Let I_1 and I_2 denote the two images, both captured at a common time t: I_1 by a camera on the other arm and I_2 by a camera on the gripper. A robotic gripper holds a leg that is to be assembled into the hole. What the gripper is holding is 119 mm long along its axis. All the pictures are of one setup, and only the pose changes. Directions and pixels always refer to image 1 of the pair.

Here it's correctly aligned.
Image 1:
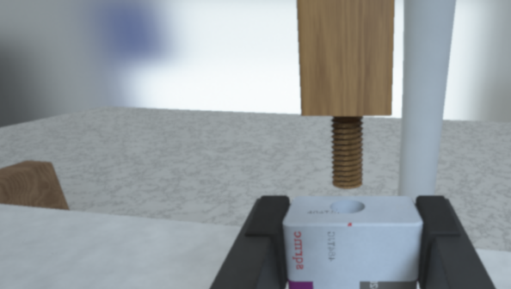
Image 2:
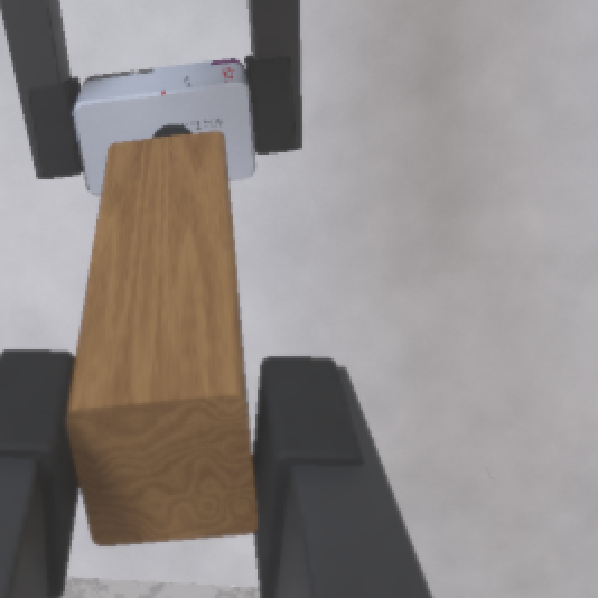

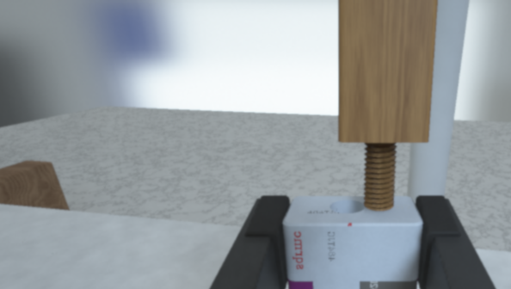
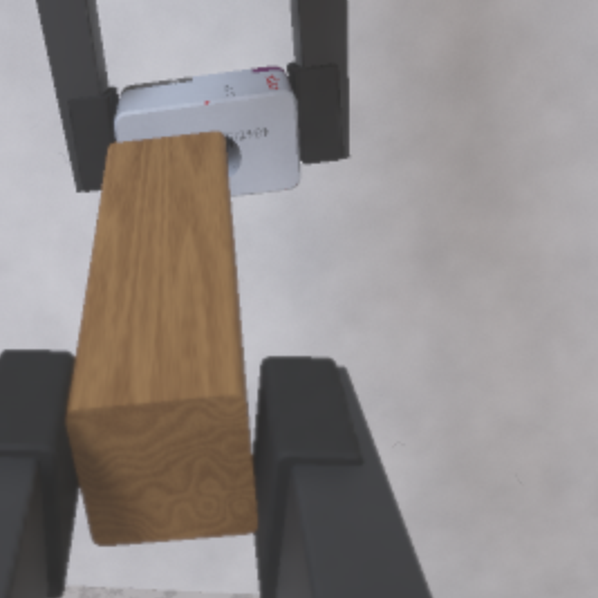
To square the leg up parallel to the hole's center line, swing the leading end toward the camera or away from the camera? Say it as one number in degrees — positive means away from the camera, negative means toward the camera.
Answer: 0
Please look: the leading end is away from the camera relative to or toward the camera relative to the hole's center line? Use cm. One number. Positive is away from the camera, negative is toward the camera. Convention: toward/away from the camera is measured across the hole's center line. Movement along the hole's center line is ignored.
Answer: -0.1
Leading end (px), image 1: (378, 205)
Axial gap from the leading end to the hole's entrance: 0.1 cm

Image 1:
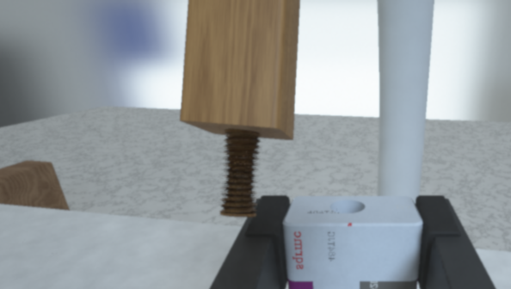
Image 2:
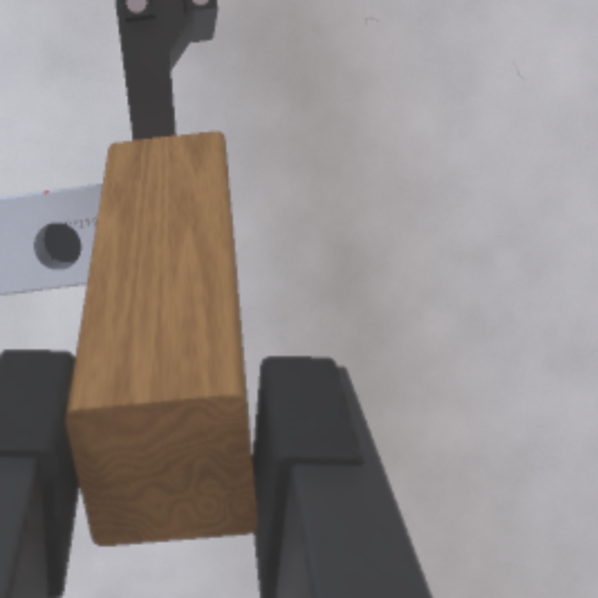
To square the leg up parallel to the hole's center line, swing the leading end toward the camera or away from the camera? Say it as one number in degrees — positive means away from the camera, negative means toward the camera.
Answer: 18
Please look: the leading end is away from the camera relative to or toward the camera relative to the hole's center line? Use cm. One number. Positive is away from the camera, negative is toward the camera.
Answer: -1.2
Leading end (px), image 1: (238, 215)
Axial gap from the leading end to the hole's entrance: 0.4 cm

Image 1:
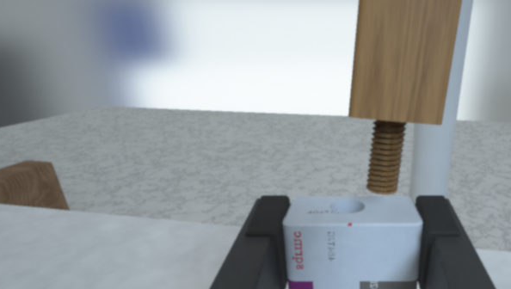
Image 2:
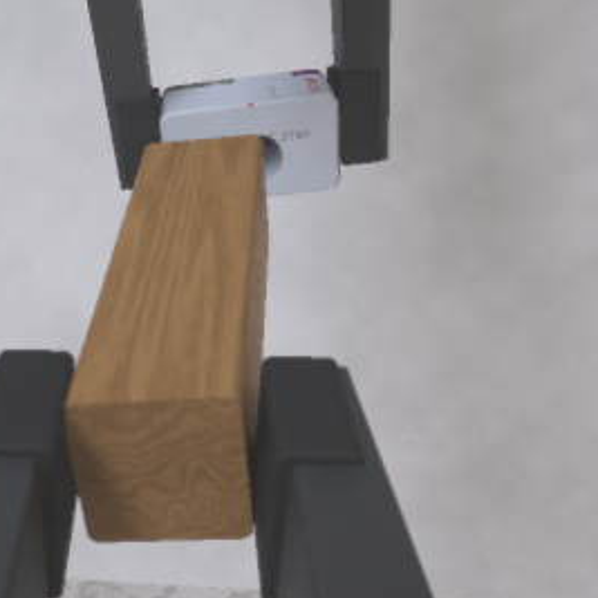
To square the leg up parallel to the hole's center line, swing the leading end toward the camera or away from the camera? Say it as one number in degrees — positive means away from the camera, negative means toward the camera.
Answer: -1
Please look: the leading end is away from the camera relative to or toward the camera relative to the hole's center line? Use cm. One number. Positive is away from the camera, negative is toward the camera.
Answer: -0.3
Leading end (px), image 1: (381, 189)
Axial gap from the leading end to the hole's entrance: 0.7 cm

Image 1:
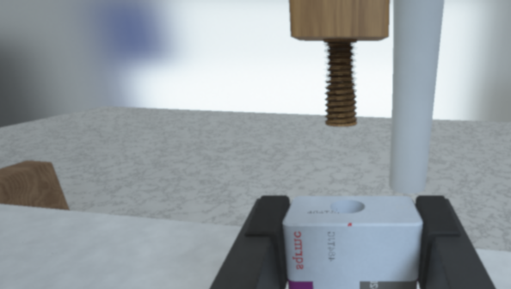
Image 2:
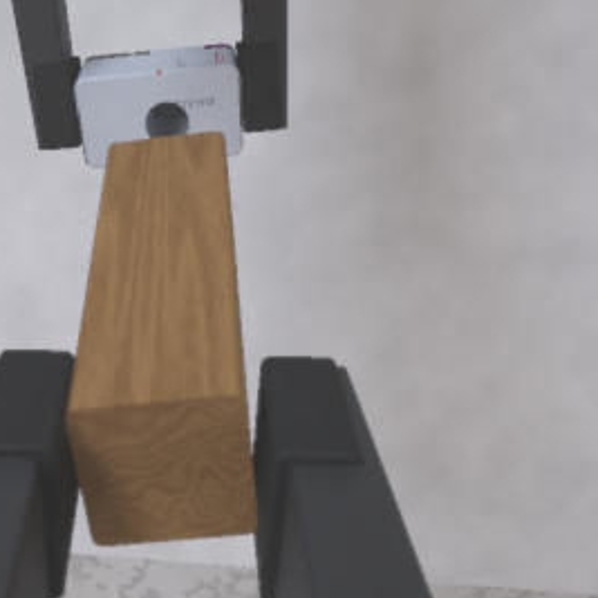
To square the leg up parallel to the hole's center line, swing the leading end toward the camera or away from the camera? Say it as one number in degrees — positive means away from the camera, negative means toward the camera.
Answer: 0
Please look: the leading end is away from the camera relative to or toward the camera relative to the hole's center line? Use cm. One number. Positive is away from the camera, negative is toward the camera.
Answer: 0.0
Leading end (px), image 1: (341, 124)
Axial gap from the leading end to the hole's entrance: 2.6 cm
